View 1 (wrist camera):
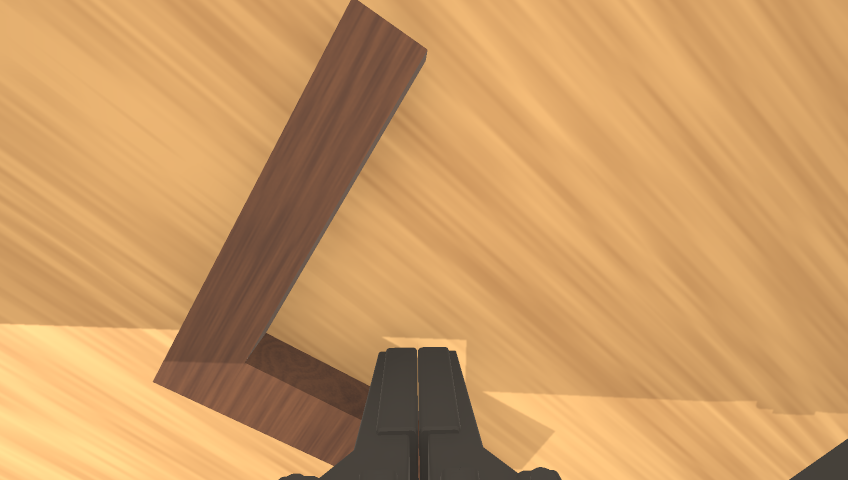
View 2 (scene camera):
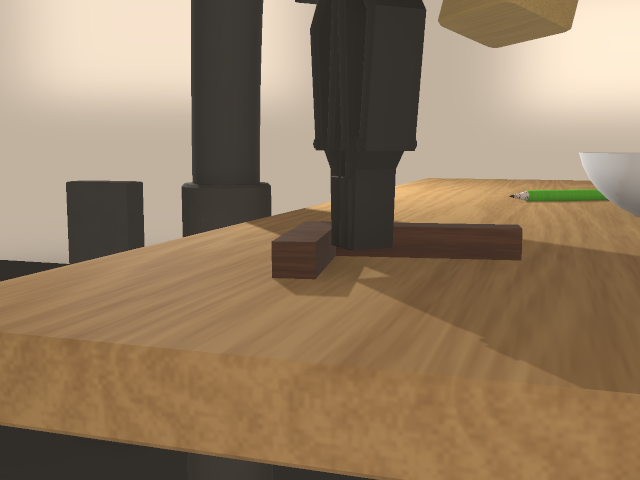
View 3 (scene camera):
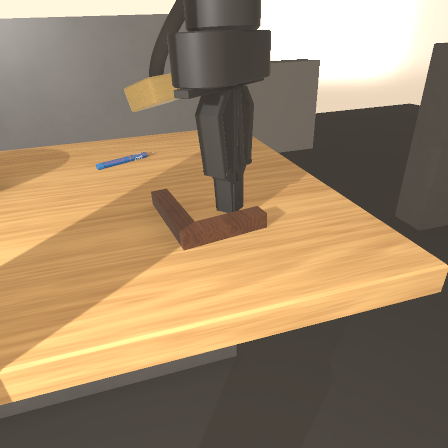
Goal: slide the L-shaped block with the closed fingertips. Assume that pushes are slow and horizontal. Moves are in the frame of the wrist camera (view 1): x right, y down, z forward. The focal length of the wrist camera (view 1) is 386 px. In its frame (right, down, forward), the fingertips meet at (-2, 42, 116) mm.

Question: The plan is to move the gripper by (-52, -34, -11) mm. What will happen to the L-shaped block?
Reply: It slides along with almost no turn.
